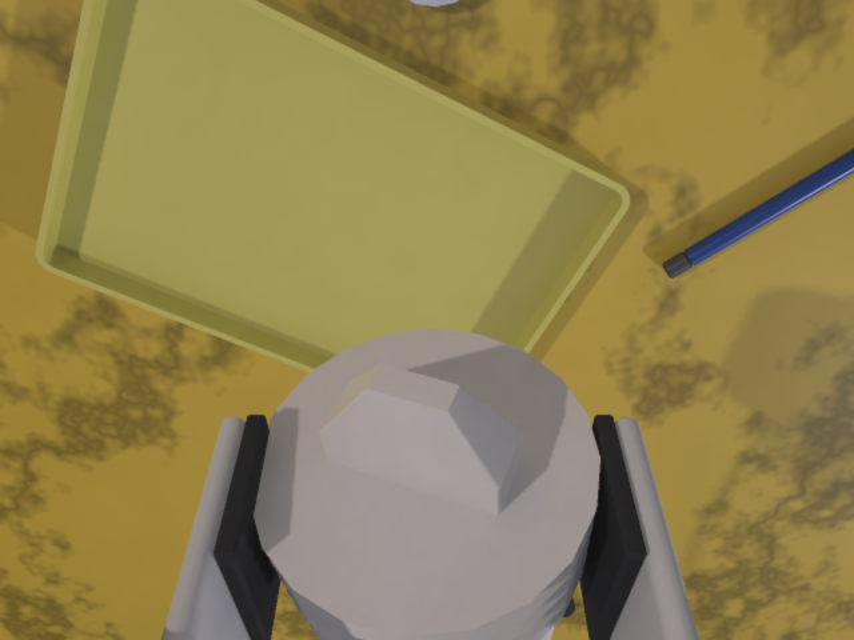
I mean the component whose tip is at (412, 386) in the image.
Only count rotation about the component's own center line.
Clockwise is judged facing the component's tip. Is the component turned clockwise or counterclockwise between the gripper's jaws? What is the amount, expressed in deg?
22° clockwise
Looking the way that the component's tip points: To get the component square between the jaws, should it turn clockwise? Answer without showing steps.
yes
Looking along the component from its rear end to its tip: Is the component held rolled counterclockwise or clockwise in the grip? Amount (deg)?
22° counterclockwise
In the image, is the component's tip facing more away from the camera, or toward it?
toward
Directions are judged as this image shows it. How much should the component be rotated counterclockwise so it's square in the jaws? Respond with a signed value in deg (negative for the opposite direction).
22
